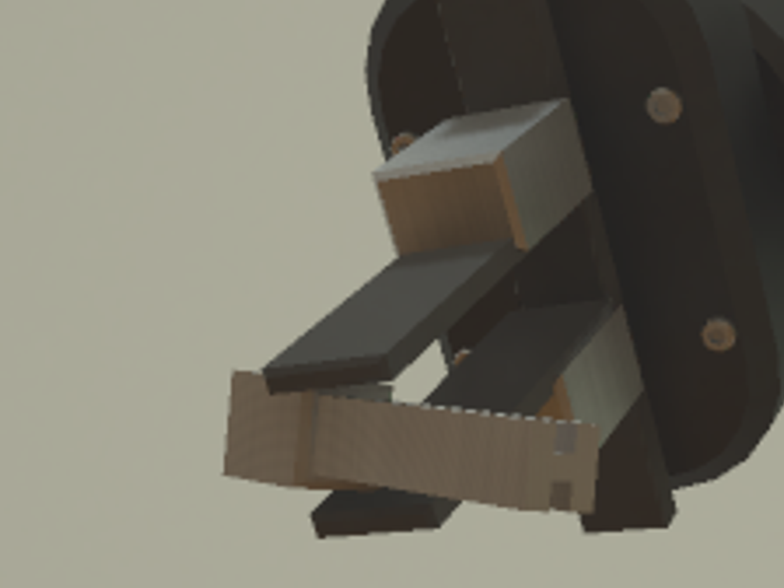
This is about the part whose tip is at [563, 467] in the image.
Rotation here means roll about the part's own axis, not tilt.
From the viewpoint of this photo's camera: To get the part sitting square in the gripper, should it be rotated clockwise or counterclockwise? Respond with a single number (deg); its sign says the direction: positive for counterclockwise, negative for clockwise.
28
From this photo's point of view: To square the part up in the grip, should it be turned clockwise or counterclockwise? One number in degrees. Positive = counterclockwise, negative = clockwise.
28
